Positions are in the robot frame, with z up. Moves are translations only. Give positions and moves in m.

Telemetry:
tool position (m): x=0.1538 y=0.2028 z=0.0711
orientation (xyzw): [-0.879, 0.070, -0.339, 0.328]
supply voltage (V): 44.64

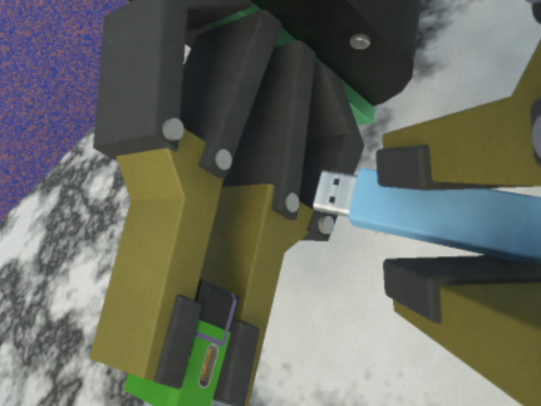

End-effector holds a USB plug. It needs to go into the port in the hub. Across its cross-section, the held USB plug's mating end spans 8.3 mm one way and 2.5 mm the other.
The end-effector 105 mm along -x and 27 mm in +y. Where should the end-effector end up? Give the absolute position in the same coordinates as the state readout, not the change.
x=0.0488 y=0.2298 z=0.0711
